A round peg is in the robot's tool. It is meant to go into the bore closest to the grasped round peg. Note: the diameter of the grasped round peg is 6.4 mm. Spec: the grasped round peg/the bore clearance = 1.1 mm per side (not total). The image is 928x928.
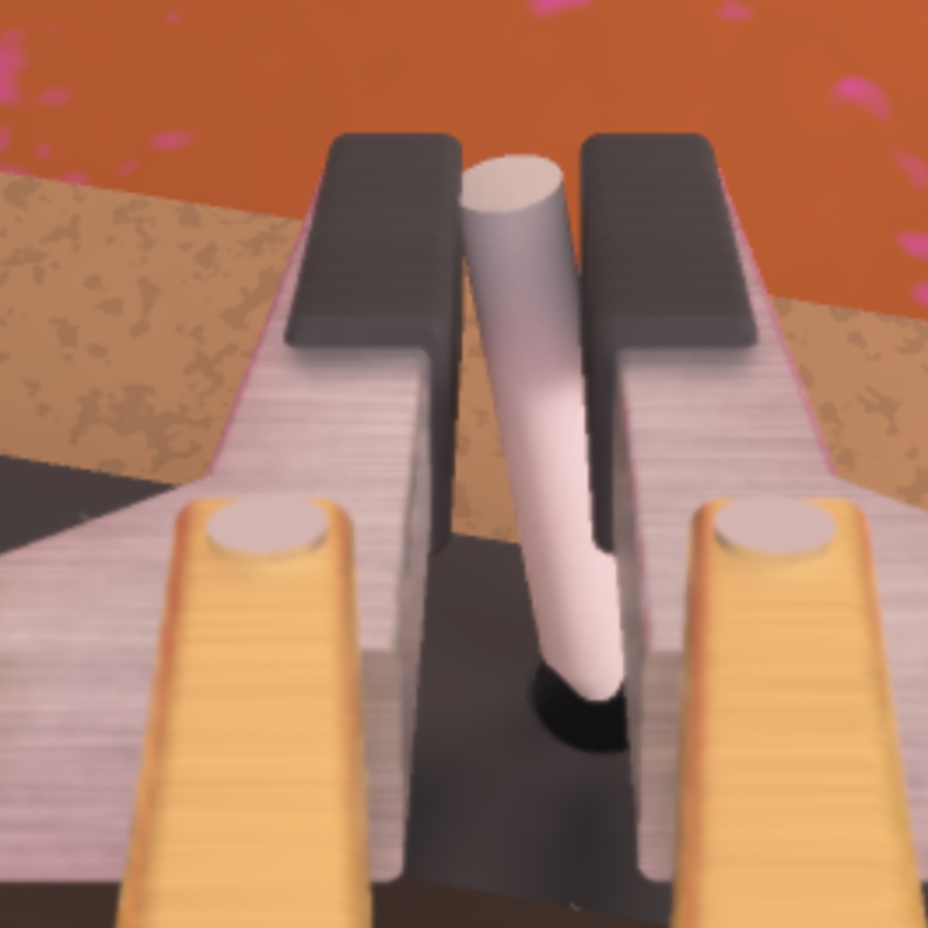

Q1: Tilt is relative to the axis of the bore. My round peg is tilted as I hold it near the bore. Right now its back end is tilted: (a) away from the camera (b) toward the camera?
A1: a
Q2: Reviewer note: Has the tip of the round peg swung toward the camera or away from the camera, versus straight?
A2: The tip has swung 16° toward the camera.
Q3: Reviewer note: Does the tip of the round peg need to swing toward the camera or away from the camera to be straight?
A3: The tip needs to swing 16° away from the camera.
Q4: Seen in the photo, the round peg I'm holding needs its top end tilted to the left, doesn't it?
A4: No
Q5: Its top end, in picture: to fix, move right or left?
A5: right
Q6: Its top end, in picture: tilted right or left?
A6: left
